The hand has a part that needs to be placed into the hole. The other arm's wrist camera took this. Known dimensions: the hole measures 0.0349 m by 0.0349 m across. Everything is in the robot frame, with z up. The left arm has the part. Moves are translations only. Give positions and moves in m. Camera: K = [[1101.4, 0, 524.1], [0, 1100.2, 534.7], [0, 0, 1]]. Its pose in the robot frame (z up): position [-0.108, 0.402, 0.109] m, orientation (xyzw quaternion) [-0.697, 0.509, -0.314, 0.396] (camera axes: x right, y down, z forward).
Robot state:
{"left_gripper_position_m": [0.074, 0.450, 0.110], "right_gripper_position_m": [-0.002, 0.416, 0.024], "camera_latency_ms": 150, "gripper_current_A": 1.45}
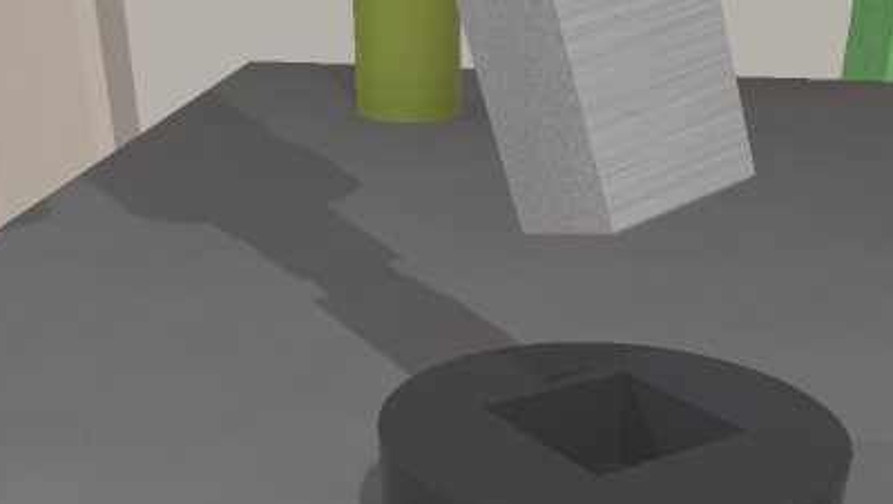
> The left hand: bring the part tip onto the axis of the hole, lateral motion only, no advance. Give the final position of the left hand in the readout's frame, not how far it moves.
[0.071, 0.450, 0.110]
